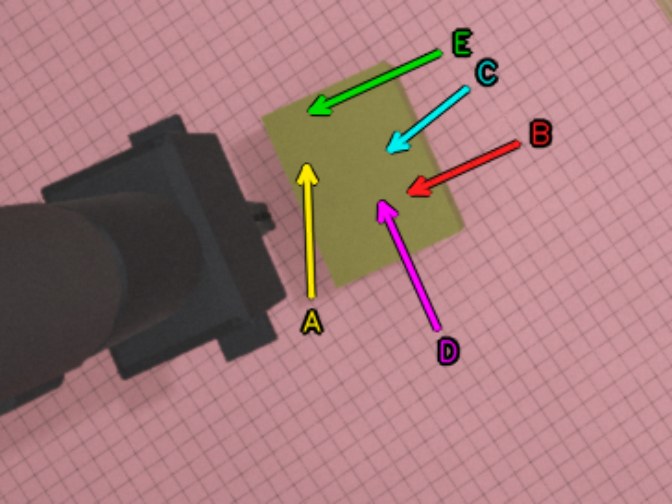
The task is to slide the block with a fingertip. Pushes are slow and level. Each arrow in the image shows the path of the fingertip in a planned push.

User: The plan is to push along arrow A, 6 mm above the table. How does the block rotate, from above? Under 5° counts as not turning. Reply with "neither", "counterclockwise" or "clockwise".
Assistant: clockwise
